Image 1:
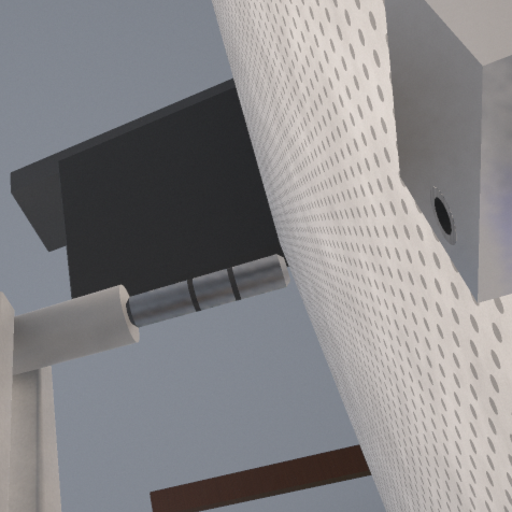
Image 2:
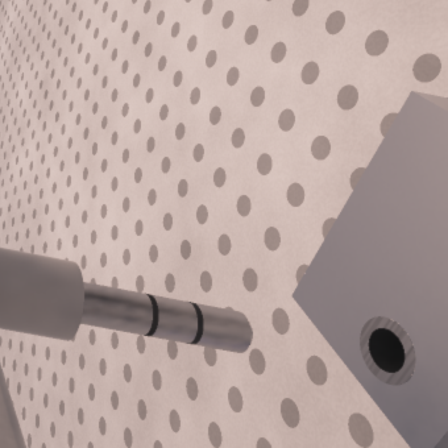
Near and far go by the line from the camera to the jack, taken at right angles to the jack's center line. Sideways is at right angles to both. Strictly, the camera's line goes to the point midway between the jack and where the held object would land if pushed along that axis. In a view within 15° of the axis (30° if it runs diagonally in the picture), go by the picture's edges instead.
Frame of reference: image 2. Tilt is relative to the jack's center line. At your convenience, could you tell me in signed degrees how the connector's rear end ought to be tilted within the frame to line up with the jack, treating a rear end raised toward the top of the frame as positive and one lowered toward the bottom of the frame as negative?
-2°
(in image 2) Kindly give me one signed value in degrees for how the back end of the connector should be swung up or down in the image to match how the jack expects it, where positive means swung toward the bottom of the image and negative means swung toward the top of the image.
+2°
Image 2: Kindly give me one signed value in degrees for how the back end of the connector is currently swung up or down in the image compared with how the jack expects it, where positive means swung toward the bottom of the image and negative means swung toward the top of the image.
-2°
